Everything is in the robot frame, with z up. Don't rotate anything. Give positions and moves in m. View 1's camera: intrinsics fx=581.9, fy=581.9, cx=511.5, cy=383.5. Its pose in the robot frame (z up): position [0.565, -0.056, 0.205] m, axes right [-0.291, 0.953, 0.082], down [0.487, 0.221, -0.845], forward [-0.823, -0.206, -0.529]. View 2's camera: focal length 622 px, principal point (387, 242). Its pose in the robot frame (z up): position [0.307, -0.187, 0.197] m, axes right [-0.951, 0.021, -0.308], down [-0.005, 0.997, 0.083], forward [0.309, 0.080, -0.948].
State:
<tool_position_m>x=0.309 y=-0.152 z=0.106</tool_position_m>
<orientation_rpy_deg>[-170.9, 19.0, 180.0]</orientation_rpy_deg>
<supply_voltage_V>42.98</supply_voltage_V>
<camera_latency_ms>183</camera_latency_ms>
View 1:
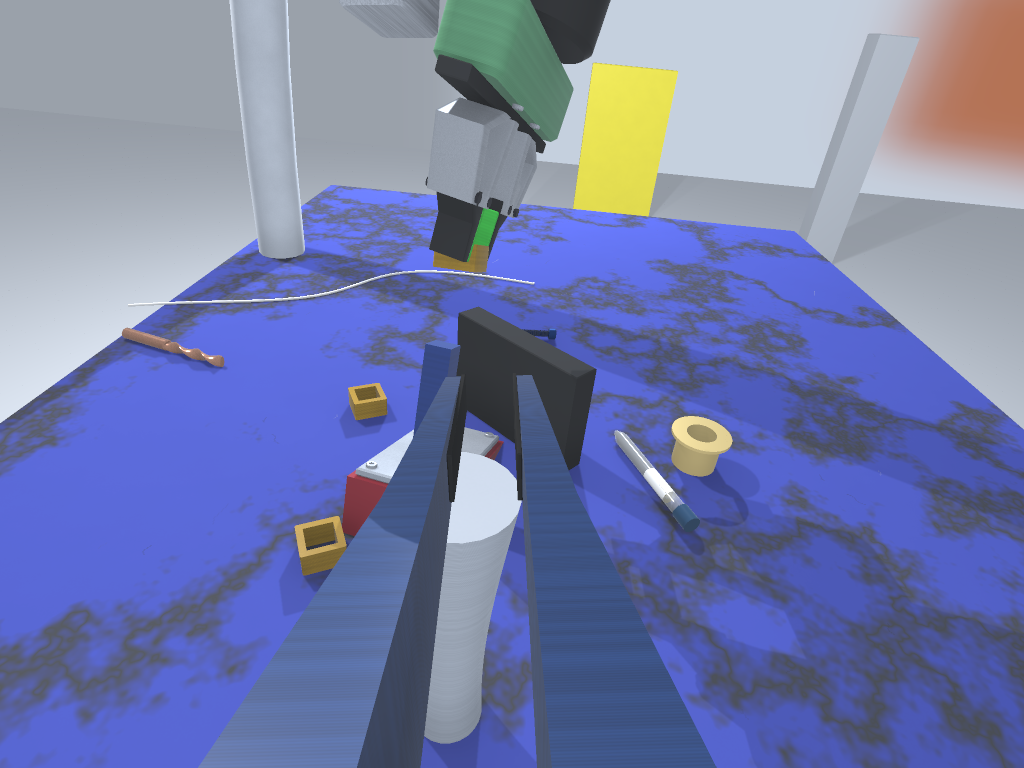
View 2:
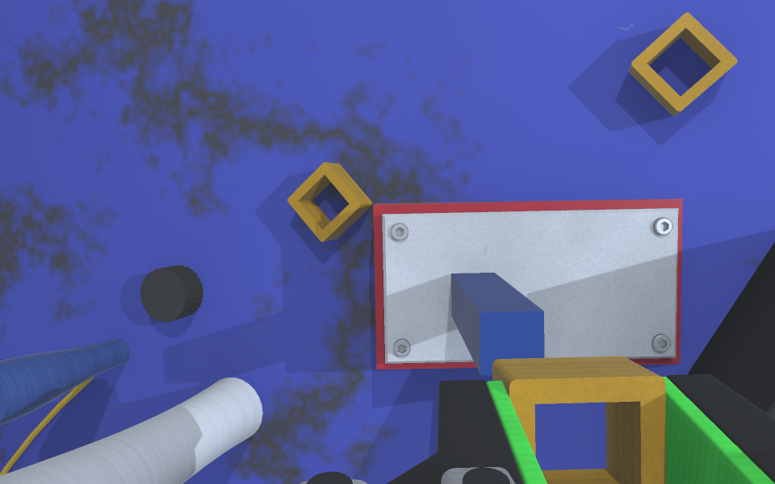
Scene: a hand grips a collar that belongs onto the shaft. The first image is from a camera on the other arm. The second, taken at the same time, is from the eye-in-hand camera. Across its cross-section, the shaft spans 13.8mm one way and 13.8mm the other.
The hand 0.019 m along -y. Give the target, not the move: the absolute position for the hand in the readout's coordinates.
x=0.309 y=-0.171 z=0.106
